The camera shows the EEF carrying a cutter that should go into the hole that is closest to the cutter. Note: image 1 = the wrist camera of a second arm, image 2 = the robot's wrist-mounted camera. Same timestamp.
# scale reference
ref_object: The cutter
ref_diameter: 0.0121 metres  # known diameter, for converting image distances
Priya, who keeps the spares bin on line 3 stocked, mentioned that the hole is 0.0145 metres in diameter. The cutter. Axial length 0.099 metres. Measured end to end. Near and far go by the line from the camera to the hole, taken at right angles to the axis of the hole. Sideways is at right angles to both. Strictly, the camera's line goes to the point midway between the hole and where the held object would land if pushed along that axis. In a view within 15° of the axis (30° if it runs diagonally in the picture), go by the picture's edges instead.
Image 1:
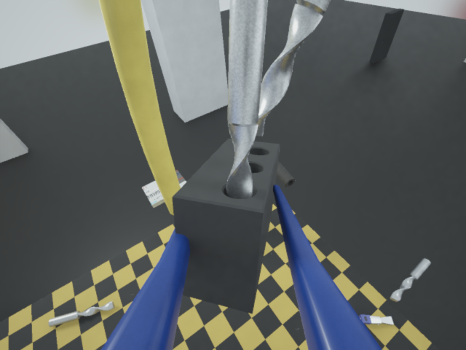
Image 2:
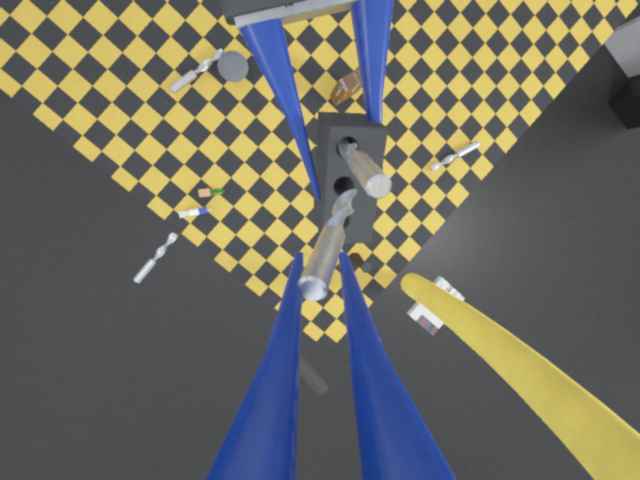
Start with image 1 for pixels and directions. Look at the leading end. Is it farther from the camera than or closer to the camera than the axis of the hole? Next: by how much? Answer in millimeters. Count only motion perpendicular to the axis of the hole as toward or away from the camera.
2 mm closer
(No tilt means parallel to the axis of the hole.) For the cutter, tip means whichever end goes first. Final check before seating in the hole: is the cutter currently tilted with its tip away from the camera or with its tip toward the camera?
It is tilted with its tip 2° away from the camera.
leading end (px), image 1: (252, 132)
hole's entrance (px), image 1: (250, 166)
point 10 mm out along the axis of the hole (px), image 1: (251, 149)
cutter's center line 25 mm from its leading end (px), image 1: (275, 83)
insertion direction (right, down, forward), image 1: [-0.03, 0.90, 0.44]
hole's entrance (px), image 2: (343, 186)
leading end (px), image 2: (349, 194)
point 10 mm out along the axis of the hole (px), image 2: (346, 191)
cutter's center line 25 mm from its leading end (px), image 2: (342, 210)
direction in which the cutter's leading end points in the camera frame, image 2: [0.22, -0.49, 0.84]
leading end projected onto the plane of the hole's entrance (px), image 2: (343, 184)
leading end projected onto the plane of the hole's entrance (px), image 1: (250, 168)
